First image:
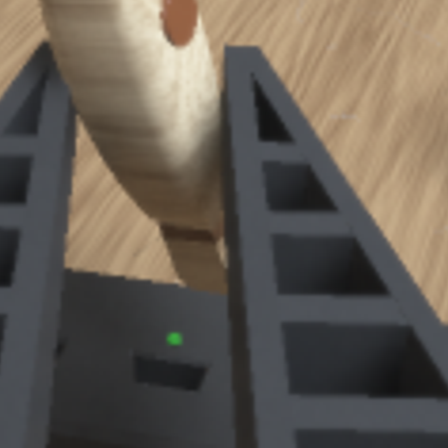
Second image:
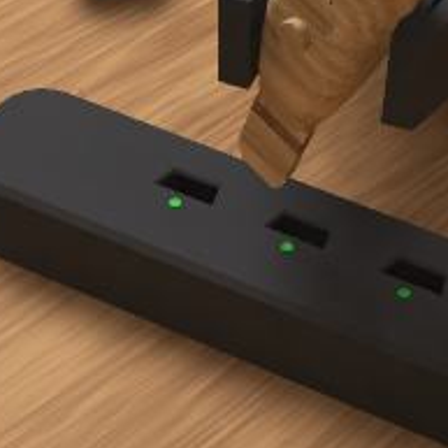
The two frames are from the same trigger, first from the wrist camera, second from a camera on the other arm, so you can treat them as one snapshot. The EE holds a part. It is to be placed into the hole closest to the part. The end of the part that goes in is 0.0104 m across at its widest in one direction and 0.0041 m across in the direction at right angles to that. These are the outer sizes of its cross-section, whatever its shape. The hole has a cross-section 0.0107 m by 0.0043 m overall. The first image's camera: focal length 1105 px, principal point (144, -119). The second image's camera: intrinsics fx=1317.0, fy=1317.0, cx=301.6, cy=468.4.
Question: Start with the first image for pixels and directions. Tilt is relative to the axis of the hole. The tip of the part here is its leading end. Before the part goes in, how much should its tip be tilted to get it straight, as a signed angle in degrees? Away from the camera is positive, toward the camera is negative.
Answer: +2°
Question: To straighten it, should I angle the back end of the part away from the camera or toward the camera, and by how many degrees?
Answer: Toward the camera, 2 degrees
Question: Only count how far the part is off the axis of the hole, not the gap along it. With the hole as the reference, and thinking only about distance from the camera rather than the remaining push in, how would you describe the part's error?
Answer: Further from the camera than the target
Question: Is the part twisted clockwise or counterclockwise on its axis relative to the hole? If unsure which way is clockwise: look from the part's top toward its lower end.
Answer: Clockwise
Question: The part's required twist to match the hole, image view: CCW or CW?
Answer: CCW
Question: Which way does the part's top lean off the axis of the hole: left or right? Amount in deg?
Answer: Left, 17°
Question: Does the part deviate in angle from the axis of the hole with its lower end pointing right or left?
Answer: Right
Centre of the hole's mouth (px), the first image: (168, 371)
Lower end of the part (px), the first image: (214, 284)
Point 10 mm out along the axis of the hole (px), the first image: (170, 323)
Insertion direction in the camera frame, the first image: [-0.02, 0.88, 0.47]
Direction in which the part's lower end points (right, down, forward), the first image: [0.28, 0.87, 0.40]
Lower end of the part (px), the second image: (263, 169)
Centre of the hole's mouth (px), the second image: (301, 228)
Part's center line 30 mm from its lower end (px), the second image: (324, 36)
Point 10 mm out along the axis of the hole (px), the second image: (304, 183)
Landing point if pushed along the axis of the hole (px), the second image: (260, 233)
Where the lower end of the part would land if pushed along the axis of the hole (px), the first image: (209, 351)
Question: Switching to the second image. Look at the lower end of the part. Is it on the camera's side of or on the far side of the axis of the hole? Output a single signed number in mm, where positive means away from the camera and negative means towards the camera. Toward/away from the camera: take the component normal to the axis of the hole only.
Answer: -1.7
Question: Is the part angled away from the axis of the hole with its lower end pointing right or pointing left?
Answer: Left
